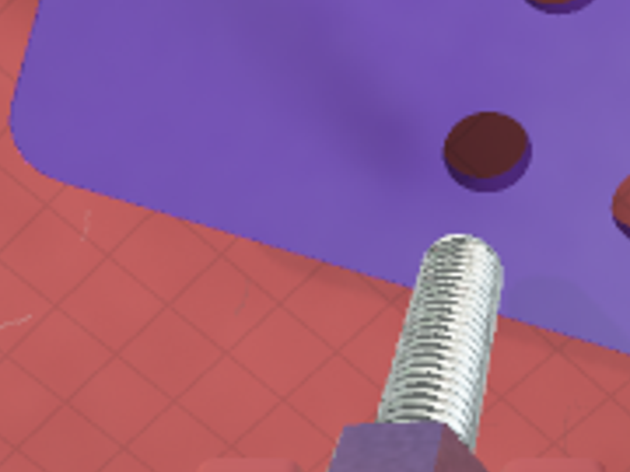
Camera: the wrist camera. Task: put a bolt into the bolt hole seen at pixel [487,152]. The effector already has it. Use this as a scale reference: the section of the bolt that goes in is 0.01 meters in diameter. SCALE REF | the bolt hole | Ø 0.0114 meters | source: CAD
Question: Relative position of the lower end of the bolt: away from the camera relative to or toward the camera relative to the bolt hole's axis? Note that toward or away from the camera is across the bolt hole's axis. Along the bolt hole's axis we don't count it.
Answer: away
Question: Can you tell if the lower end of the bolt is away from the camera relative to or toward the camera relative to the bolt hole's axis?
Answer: away
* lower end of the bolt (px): (463, 268)
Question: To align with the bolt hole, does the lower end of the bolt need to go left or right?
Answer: right
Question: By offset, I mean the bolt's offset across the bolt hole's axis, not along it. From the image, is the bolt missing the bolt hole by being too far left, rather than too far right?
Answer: Yes
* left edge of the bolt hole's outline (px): (443, 160)
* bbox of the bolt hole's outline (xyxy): [443, 111, 531, 192]
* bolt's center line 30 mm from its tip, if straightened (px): (487, 434)
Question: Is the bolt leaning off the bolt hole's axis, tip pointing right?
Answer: yes
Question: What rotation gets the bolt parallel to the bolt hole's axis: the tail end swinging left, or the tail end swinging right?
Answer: right
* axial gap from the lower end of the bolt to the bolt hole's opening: 10.4 mm
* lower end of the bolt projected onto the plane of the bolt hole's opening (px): (456, 225)
